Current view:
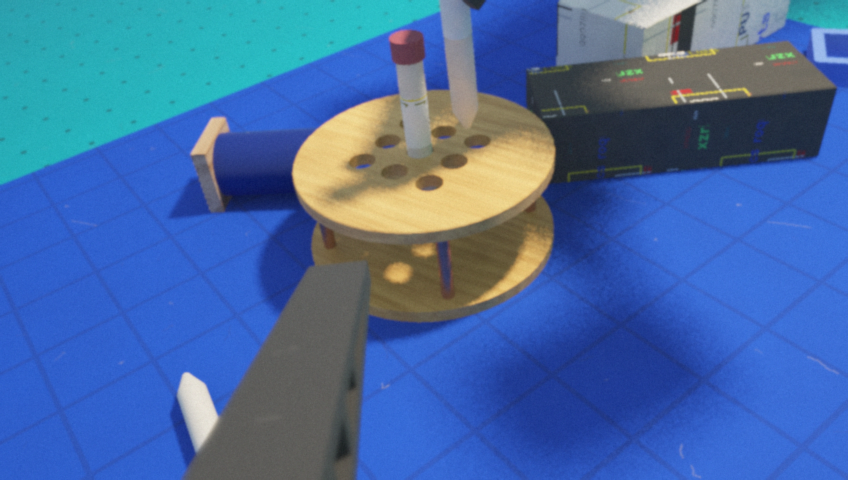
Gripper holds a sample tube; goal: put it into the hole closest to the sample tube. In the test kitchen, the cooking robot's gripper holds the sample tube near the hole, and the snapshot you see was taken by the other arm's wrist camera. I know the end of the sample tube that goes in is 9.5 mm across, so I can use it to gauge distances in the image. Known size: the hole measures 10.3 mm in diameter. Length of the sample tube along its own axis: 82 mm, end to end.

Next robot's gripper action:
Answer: Tilt the sample tube's top 9° away from the camera, pivoting on its bottom. Shift the sample tube 3.5 mm right and 1.3 mm away from the camera. Then slide it straight in.
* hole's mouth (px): (477, 141)
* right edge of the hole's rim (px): (490, 140)
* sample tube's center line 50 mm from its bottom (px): (454, 6)
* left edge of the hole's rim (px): (463, 142)
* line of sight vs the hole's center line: 59°
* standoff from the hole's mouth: 7.4 mm
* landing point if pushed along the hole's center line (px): (468, 143)
